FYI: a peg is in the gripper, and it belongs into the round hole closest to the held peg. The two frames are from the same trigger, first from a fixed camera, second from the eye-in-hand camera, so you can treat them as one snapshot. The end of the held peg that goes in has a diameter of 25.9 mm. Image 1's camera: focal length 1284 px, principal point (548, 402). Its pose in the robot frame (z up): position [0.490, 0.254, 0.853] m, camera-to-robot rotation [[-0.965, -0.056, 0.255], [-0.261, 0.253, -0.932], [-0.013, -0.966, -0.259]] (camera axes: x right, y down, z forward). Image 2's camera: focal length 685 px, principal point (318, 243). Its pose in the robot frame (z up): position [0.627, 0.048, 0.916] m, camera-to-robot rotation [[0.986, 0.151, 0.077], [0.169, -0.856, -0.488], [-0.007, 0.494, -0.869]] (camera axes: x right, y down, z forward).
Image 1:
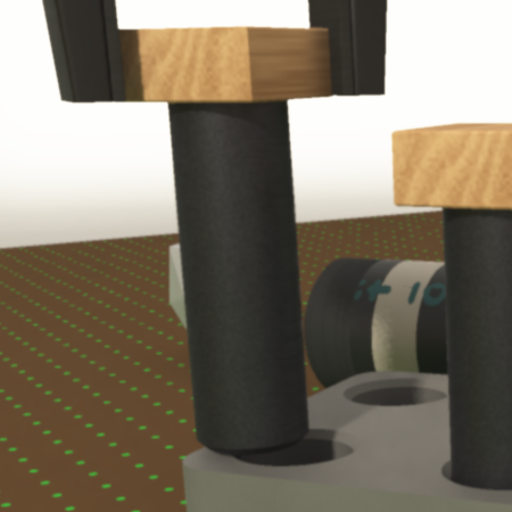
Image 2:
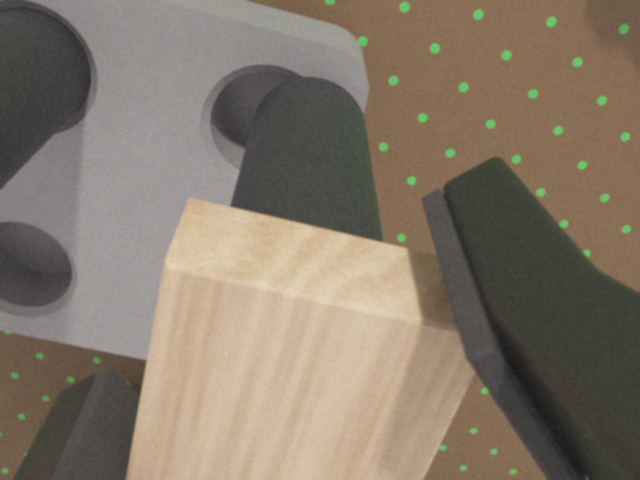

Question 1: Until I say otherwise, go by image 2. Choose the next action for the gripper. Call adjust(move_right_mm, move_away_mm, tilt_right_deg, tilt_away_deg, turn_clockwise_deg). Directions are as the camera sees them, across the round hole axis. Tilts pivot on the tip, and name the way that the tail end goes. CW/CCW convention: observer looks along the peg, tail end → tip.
adjust(-9.9, 1.8, 0, 0, 0)
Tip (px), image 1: (253, 441)
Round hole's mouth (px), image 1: (296, 446)
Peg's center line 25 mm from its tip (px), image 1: (245, 336)
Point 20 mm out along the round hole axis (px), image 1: (291, 363)
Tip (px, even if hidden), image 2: (309, 130)
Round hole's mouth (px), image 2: (265, 129)
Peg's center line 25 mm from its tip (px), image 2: (306, 174)
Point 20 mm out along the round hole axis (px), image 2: (258, 163)
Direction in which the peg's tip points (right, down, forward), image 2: [0.01, -0.49, 0.87]
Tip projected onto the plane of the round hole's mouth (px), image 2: (309, 128)
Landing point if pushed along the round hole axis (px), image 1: (254, 446)
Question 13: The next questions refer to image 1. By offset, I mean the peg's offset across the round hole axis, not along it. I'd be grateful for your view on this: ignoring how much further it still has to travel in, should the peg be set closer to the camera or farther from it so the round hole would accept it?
closer
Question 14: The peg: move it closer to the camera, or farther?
Closer
